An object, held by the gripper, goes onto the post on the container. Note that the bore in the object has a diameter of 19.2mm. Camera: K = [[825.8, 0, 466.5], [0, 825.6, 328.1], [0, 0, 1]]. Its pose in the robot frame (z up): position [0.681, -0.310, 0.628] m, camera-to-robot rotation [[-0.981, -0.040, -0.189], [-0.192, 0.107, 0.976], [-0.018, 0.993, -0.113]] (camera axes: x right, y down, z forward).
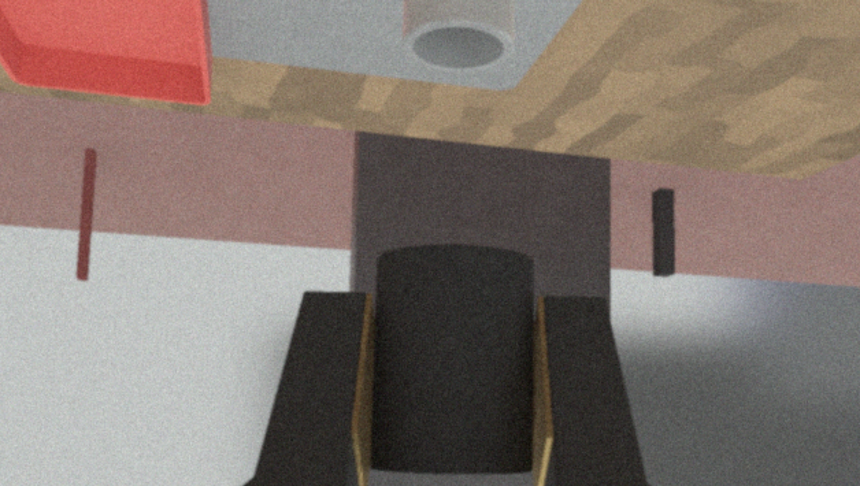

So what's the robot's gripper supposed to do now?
It's lined up and straight, so guide it straight on.
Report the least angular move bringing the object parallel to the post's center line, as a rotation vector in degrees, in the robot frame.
[0, 0, 0]
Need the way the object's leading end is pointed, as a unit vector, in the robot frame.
[0.00, 0.00, -1.00]
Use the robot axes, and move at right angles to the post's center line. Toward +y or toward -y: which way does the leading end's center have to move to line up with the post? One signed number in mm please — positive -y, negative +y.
0
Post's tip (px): [458, 48]
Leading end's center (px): [455, 260]
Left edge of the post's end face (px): [402, 47]
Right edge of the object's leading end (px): [533, 262]
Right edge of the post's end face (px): [513, 50]
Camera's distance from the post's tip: 13.6 cm
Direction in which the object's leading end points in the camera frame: [0.02, -0.99, 0.11]
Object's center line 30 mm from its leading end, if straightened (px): [451, 460]
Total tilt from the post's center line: 0 degrees
